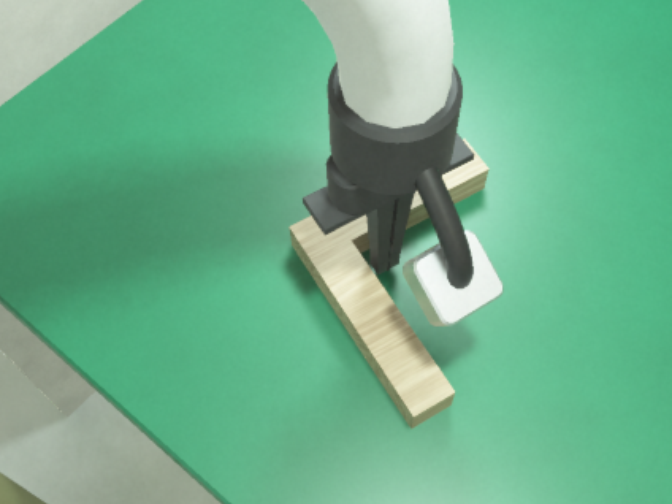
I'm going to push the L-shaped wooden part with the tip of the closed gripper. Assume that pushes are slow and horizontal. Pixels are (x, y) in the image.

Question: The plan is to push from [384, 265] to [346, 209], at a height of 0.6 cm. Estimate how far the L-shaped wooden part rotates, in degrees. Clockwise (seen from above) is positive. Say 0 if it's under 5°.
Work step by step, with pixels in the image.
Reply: In the image, it goes mostly up.
The center of mass is at [386, 262]. Projected to the push's height, it's at [385, 267].
The push's line passes through the center of mass.
Pushing up, through the center of mass, slides it with almost no turn.
Answer: 0
